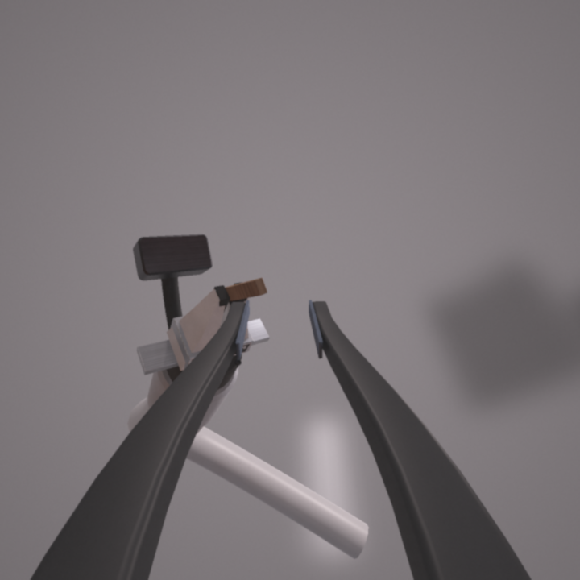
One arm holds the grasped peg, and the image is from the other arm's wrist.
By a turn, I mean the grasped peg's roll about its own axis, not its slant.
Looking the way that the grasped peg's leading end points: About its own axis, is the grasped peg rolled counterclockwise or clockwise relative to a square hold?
clockwise

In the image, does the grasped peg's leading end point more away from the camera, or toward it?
toward
